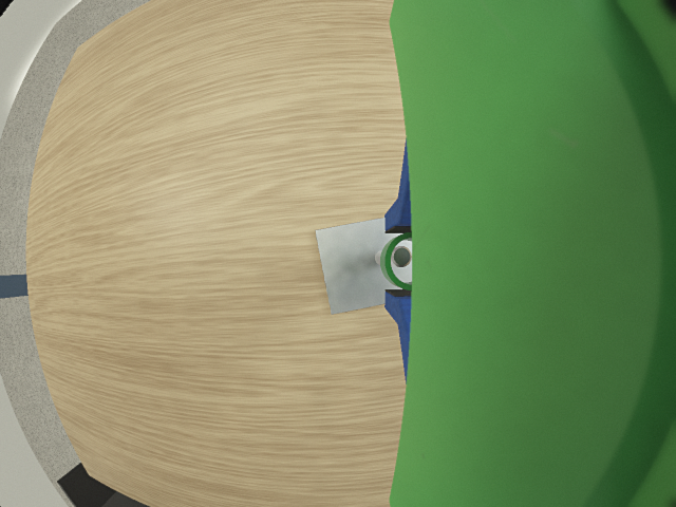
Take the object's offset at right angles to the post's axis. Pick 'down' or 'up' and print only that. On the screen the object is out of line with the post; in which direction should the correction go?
up
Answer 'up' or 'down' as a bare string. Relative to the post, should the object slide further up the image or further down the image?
up
